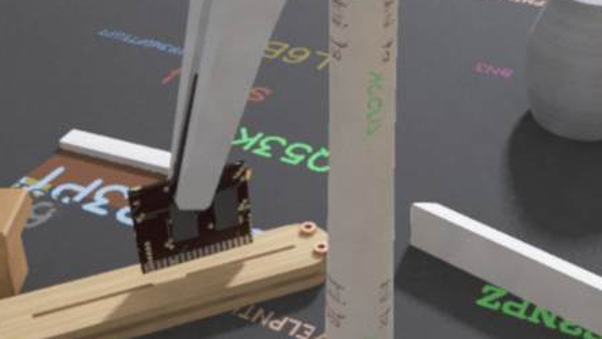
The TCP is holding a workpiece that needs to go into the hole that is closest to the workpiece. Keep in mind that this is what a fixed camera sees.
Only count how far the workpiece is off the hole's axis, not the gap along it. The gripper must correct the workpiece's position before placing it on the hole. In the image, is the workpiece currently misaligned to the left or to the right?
To the left
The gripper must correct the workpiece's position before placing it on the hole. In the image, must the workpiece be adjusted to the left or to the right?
To the right
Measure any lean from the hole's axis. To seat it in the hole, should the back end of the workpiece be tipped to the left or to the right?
right
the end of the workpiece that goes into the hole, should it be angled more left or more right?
left
